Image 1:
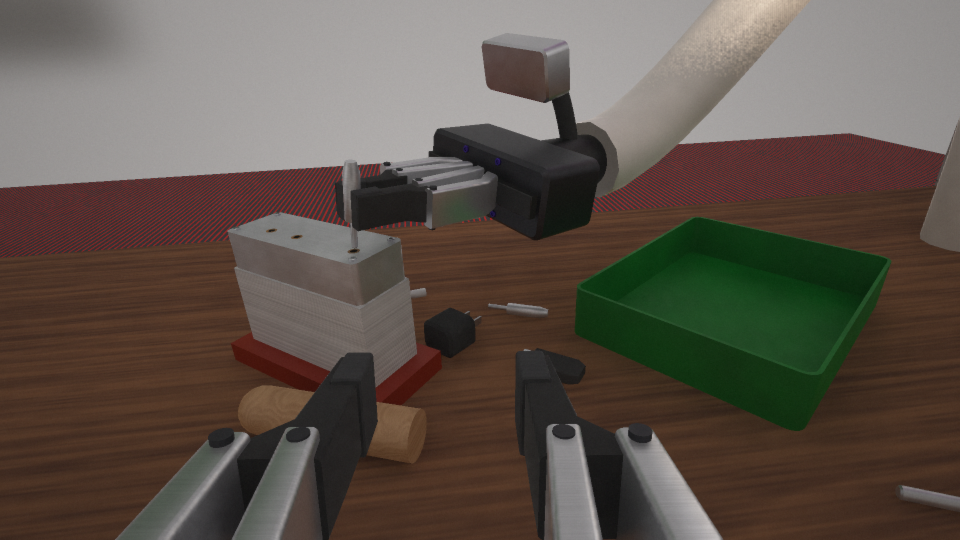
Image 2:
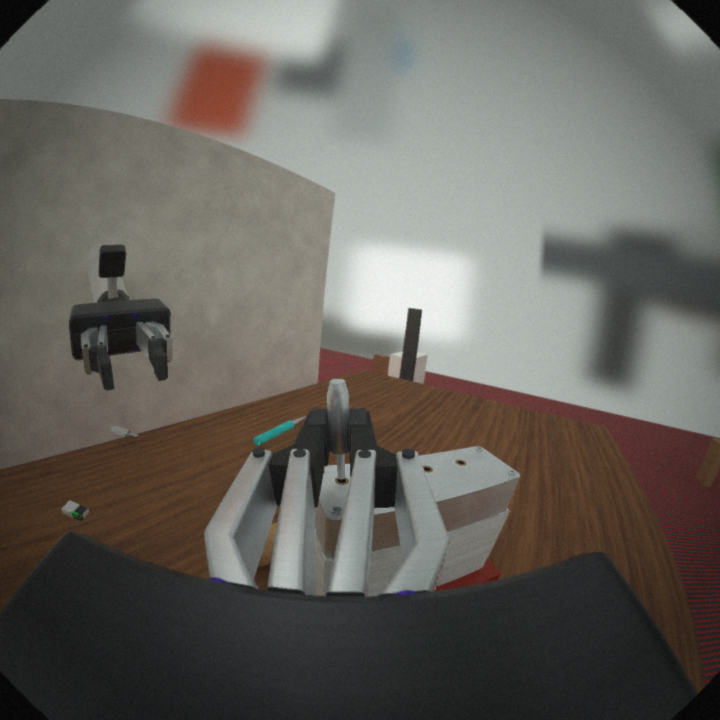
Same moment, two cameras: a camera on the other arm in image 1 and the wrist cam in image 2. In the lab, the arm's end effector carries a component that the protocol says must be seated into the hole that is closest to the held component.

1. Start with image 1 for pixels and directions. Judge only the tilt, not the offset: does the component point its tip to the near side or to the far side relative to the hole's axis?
far side

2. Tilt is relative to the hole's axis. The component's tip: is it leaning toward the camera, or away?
away

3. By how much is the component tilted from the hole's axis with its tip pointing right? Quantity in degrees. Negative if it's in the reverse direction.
-5

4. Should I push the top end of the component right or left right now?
Left
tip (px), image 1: x=354, y=247
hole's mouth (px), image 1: x=353, y=251
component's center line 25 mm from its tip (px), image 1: x=352, y=208
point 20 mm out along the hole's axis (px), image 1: x=348, y=220
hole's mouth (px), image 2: x=341, y=480
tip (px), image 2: x=341, y=477
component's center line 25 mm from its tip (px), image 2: x=339, y=436
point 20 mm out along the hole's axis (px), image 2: x=344, y=448
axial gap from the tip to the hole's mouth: 2.4 mm
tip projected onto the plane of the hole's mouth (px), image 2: x=341, y=481
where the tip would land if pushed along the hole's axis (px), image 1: x=355, y=250
